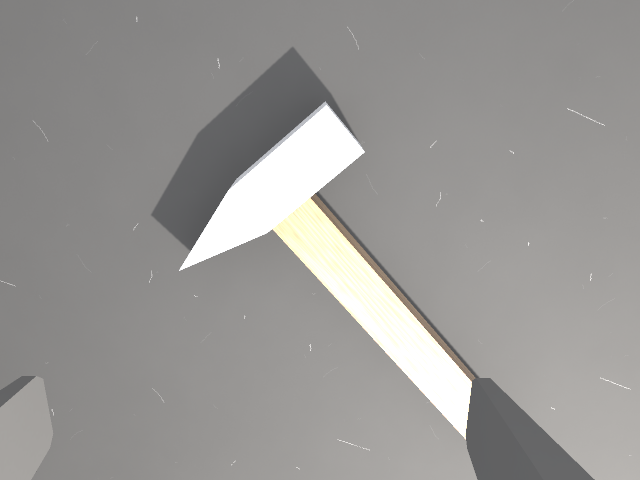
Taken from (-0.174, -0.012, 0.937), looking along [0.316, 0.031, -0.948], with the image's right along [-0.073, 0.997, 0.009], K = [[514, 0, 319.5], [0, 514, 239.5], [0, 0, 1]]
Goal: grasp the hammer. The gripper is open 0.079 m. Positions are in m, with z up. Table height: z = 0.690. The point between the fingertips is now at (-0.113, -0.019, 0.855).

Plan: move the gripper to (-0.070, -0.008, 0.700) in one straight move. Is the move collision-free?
No

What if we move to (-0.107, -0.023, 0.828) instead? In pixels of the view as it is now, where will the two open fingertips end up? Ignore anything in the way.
(86, 357) and (414, 359)

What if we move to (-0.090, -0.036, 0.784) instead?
(105, 329) and (344, 330)
